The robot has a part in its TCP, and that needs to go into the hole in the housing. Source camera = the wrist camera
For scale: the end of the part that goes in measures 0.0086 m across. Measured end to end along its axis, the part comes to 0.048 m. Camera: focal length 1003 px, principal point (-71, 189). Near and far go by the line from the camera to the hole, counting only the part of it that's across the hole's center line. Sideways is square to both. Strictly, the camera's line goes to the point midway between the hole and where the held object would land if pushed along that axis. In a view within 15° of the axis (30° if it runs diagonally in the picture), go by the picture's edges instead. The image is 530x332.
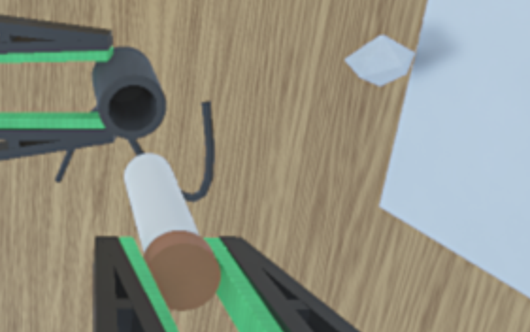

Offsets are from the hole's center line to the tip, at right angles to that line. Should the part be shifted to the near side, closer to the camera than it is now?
Yes
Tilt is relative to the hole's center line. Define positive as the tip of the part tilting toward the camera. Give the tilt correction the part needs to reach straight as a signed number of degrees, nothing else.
3
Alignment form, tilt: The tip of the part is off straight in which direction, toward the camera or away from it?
The tip is off straight by 3° away from the camera.
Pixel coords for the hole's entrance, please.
(132, 108)
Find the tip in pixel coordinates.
(147, 174)
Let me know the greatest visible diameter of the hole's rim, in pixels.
50 px
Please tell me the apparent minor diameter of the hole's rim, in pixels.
46 px
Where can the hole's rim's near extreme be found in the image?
(125, 86)
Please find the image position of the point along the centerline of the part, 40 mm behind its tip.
(175, 256)
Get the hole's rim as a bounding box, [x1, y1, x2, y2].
[108, 84, 157, 131]
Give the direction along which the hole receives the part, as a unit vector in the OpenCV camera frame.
[0.09, -0.37, 0.93]
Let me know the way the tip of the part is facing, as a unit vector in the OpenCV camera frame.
[0.10, -0.31, 0.94]
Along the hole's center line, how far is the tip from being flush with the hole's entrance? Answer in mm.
24.5 mm
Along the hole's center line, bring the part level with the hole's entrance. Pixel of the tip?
(134, 132)
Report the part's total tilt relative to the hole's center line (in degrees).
3°
